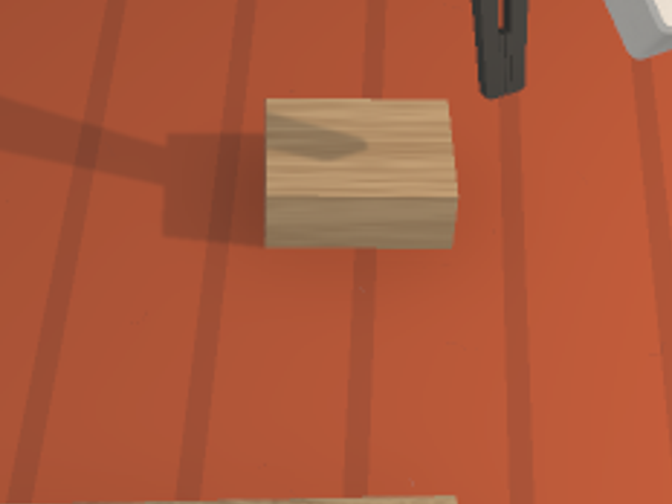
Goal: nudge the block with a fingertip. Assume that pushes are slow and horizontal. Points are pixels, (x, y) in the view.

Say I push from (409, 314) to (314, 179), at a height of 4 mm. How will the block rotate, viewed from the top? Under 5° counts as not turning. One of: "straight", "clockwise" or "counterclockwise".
clockwise
